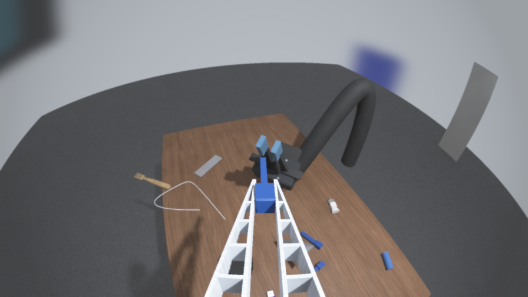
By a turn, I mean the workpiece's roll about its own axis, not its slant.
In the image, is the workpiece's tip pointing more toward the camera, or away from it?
away
